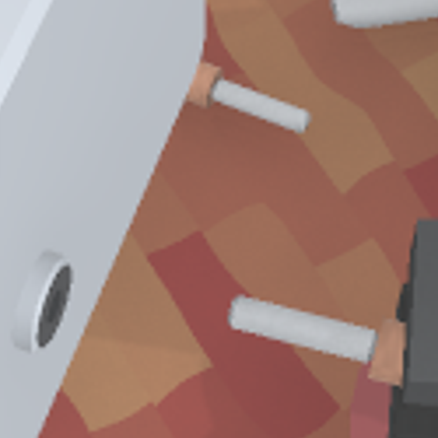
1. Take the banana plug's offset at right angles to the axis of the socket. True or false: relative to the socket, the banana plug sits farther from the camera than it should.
True
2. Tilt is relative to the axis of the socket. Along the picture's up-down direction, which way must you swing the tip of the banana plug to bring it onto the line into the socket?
Upward
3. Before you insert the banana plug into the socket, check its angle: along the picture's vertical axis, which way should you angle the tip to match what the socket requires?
Up
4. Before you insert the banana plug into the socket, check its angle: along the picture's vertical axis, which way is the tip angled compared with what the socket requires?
Down
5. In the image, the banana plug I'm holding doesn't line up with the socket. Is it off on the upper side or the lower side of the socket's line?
upper
